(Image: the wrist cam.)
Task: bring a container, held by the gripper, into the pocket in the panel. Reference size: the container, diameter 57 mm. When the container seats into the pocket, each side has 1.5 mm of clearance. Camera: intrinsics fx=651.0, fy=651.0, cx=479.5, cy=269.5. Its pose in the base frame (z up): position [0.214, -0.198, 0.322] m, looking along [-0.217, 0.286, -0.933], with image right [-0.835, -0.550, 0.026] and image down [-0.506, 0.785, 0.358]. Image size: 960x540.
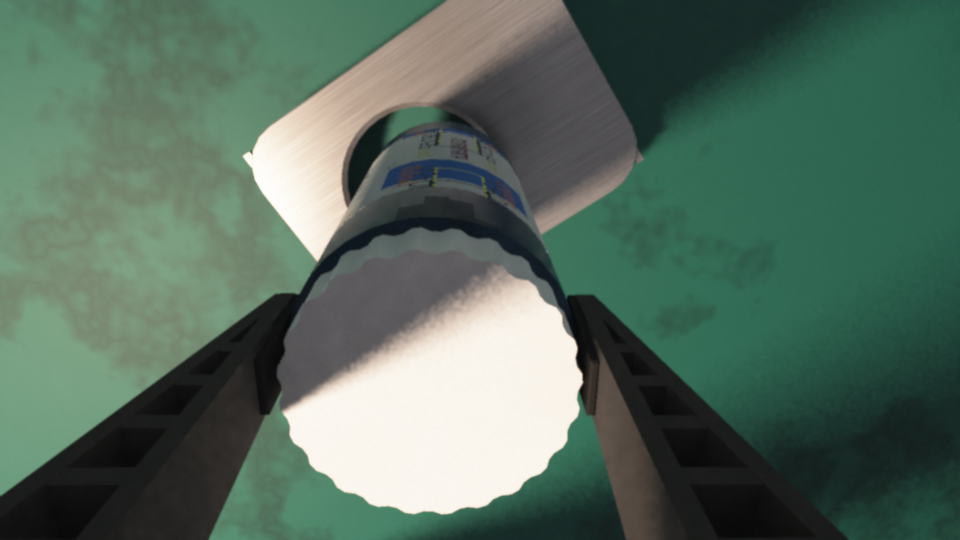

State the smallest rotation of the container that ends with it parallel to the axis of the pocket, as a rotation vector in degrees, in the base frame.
[0, 1, 0]

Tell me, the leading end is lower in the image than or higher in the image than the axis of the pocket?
lower

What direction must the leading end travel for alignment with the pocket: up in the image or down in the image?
up

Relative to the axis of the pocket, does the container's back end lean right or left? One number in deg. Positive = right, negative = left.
0.7
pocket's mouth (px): (422, 184)
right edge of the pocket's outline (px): (498, 184)
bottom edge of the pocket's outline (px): (425, 256)
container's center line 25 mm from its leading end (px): (442, 216)
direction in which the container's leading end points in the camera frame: [-0.04, -0.36, 0.93]
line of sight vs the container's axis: 14.6°

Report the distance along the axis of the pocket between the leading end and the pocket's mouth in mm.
Can't tell exactly when looking along the axis: roughly 0 to 20 mm. A look from the side would settle it.
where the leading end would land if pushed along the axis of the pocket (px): (444, 188)
